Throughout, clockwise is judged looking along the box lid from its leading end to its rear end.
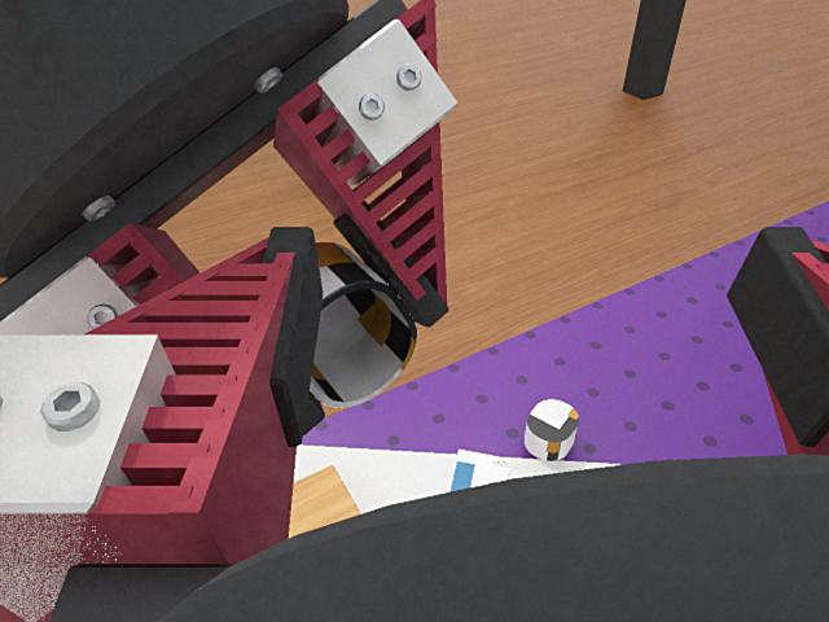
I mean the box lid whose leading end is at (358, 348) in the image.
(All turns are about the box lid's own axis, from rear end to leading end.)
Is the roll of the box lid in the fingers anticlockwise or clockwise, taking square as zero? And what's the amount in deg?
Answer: 0.0°
